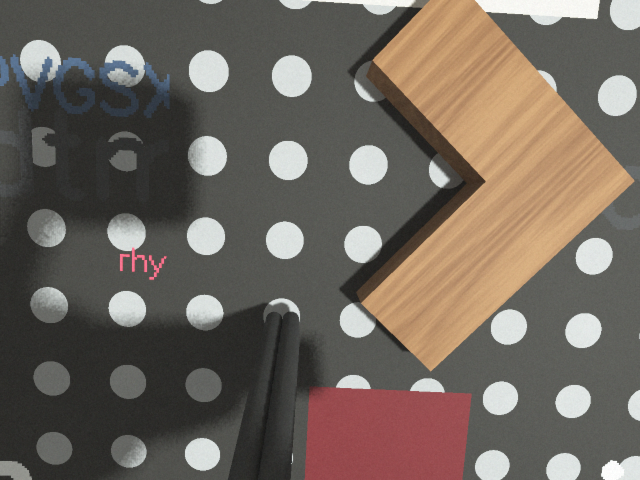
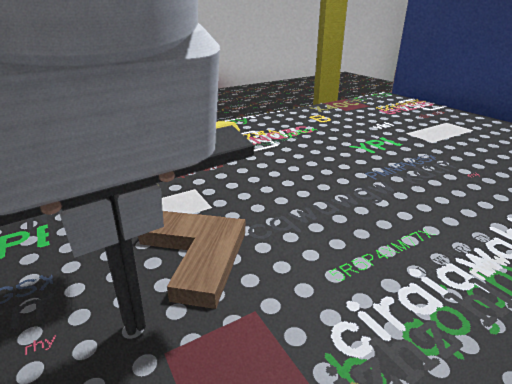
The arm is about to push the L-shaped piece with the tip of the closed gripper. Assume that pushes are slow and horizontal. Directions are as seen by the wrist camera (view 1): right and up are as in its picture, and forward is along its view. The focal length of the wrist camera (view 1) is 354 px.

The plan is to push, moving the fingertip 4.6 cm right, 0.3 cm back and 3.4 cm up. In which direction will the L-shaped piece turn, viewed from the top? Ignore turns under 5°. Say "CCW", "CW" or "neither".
CCW
